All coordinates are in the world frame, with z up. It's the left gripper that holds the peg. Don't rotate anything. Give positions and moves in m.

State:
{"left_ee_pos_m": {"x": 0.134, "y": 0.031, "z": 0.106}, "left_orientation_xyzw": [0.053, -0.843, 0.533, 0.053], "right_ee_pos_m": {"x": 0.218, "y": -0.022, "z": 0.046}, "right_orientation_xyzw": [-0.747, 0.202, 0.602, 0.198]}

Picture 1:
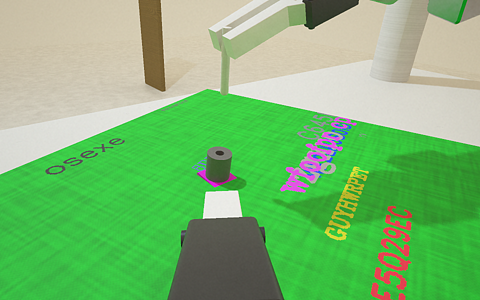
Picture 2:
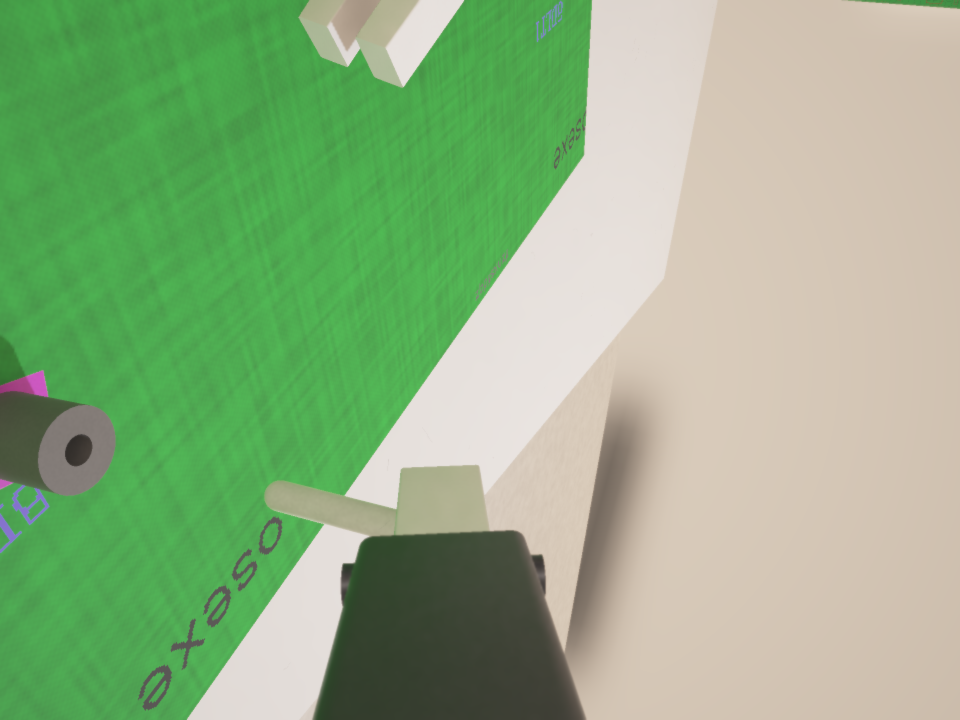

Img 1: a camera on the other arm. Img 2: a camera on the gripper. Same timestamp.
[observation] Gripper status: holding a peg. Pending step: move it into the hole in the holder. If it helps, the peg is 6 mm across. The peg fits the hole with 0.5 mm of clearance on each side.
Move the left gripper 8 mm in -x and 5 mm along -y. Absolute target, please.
{"x": 0.126, "y": 0.026, "z": 0.106}
